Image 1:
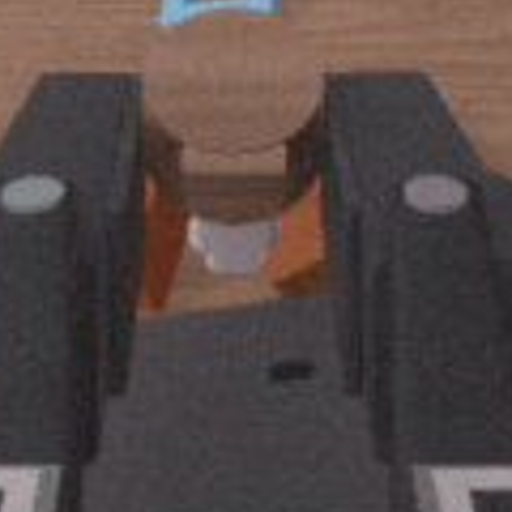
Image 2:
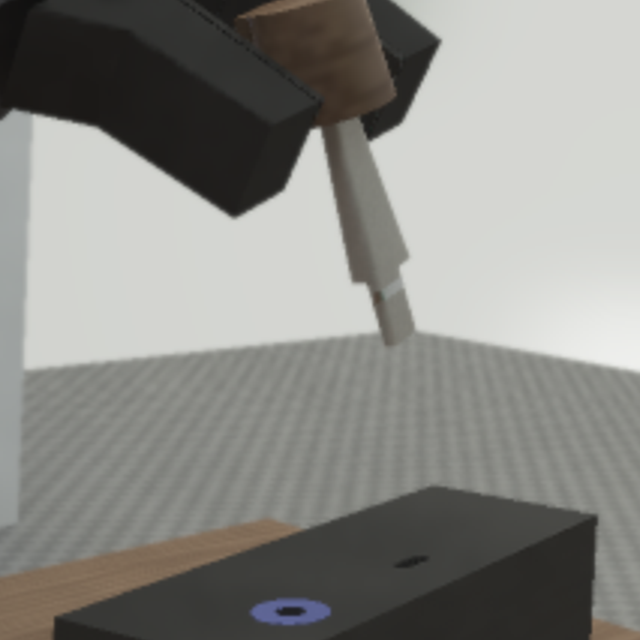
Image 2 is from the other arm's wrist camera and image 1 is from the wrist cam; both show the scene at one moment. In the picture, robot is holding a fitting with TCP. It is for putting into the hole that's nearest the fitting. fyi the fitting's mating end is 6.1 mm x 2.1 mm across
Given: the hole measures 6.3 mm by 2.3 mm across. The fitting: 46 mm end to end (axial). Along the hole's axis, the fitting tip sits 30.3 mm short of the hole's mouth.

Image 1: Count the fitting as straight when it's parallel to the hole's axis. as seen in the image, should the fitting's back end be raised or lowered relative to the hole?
it should be raised.

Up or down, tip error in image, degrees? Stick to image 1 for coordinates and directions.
Up 9°

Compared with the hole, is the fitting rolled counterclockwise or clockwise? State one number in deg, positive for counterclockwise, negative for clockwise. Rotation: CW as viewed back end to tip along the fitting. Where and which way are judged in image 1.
0

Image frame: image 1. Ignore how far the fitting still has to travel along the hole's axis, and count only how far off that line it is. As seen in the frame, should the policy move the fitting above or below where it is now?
Above

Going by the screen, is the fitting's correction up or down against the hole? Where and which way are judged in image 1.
The correction is up on the screen.

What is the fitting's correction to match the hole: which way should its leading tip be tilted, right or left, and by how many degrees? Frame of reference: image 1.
Right, 18 degrees

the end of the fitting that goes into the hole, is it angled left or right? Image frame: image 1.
left

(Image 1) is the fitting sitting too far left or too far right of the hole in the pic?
too far right

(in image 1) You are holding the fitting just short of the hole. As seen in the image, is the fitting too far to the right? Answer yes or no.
Yes
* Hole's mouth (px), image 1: (291, 370)
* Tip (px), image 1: (234, 263)
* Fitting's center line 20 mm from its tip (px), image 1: (234, 193)
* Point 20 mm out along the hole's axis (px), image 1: (240, 296)
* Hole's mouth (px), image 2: (410, 561)
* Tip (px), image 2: (400, 338)
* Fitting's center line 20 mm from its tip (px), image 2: (360, 196)
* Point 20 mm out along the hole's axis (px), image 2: (418, 413)
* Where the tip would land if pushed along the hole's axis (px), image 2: (389, 564)
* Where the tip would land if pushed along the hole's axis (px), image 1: (312, 380)
